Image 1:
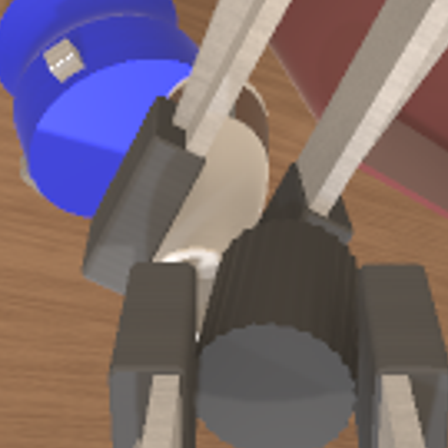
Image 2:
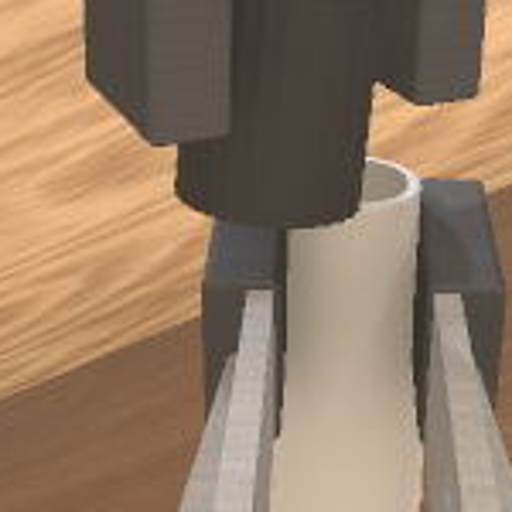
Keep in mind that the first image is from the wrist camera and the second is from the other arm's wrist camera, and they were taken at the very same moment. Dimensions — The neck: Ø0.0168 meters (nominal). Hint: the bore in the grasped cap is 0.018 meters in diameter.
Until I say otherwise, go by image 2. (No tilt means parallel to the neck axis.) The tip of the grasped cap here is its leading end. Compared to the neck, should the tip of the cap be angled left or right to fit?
Right.

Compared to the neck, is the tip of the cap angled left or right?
Left.

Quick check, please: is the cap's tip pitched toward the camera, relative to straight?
Yes

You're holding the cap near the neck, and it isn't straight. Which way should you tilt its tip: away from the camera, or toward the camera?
away

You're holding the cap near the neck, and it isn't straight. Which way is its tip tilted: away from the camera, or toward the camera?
toward

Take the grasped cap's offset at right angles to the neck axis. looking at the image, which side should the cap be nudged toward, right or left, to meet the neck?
right

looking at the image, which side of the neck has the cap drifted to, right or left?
left

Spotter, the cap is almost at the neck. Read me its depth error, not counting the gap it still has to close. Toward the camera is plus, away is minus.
+10 mm

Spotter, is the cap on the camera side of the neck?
Yes
